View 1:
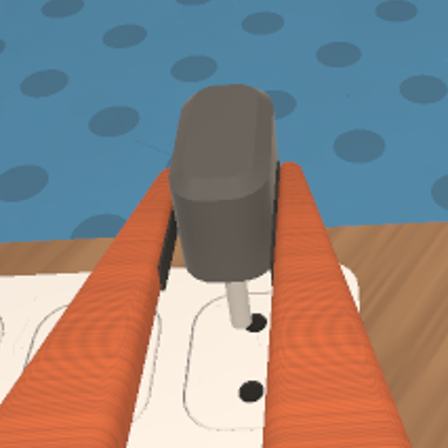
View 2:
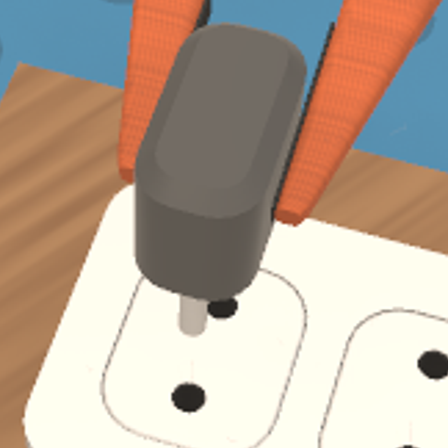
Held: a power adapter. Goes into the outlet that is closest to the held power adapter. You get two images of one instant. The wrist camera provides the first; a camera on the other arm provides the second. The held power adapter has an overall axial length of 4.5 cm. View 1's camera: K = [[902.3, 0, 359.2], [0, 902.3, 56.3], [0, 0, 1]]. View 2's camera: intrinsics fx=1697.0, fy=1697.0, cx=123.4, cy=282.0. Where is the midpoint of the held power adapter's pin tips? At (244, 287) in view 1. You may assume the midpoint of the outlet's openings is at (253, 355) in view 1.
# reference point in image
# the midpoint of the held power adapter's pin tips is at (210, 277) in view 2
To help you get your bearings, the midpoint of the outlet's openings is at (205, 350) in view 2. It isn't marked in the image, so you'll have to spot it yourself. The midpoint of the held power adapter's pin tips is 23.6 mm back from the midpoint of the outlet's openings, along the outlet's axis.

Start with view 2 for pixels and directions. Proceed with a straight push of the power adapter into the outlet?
Yes. It's lined up and straight, so guide it straight in.
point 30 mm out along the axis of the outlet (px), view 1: (241, 266)
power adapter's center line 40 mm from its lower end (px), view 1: (224, 146)
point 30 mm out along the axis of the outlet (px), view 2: (211, 255)
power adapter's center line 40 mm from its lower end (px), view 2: (221, 124)
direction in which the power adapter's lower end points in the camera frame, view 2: [0.00, 0.53, 0.85]
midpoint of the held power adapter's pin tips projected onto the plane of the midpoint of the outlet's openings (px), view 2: (205, 350)
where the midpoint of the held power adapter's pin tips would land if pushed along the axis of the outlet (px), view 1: (253, 355)

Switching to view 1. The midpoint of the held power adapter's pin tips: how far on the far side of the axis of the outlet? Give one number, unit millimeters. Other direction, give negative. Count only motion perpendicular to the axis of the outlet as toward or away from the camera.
0.0
